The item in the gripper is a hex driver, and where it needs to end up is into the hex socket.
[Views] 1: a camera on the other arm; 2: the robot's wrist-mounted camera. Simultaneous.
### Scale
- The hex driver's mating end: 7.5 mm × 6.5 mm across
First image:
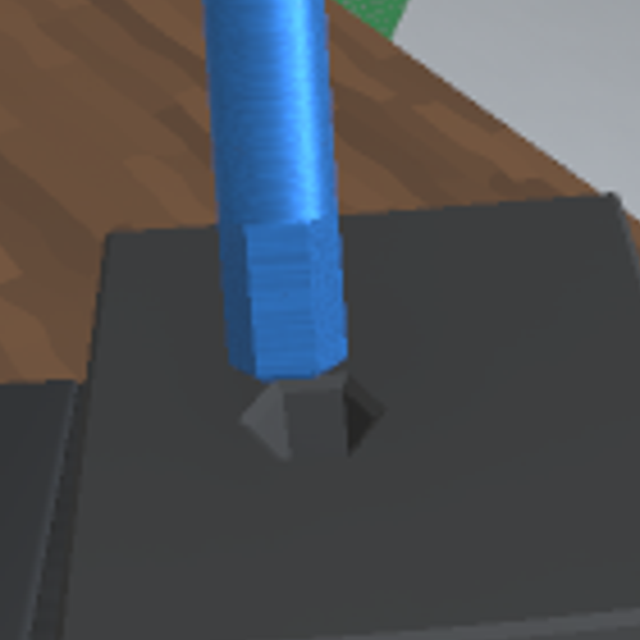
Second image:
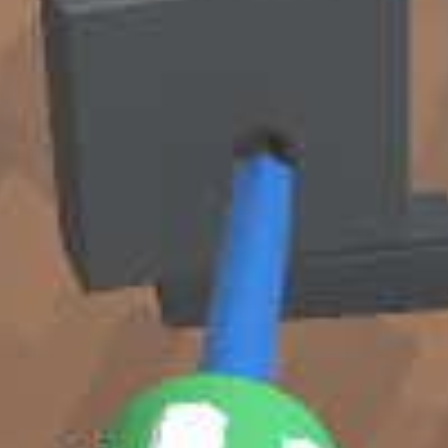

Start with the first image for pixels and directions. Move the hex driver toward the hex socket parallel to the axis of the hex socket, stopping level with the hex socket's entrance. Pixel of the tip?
[293, 409]
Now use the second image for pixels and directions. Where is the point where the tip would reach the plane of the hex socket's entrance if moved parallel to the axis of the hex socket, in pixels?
[256, 169]
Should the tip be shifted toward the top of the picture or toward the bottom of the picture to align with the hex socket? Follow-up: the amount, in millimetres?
Up, 1.2 mm
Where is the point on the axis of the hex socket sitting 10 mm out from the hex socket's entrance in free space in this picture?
[285, 192]
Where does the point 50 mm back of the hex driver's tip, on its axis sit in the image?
[233, 385]
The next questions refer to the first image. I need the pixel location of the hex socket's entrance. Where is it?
[312, 415]
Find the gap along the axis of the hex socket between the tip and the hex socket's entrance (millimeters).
3.5 mm
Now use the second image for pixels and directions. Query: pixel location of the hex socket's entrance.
[261, 160]
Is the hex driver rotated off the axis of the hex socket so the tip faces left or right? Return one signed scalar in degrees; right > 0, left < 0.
21
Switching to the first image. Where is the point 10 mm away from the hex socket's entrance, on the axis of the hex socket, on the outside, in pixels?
[298, 288]
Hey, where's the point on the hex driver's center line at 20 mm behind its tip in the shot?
[266, 51]
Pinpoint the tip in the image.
[288, 366]
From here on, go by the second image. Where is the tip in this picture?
[264, 180]
